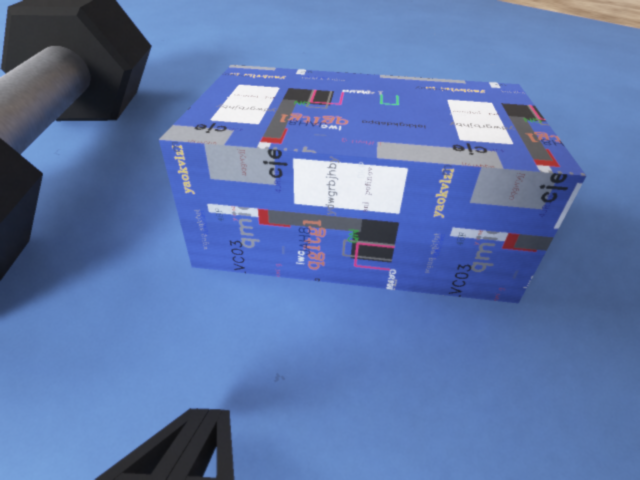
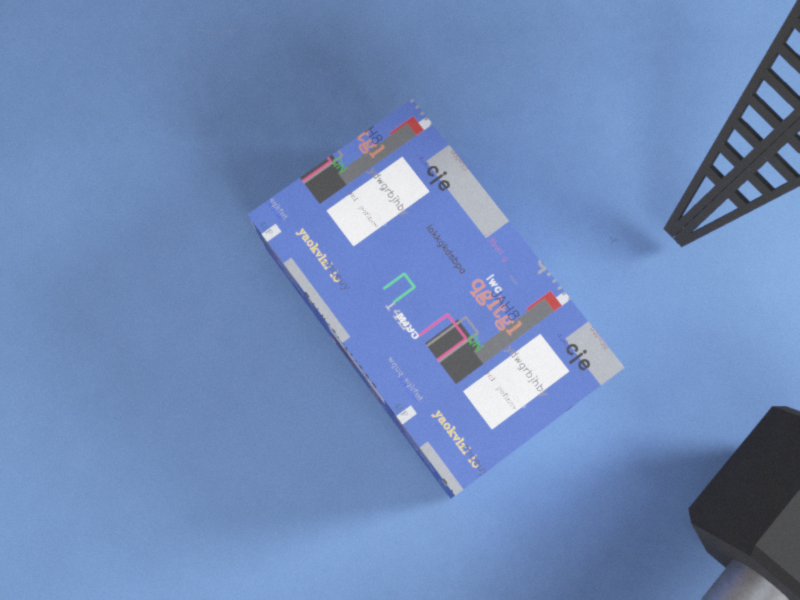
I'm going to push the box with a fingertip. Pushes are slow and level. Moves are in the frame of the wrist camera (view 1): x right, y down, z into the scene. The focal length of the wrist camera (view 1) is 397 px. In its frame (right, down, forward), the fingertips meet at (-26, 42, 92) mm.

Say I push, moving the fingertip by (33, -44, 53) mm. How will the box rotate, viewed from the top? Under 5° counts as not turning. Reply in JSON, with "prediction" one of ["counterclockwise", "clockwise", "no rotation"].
{"prediction": "no rotation"}

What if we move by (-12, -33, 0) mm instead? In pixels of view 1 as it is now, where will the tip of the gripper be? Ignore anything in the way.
(156, 279)
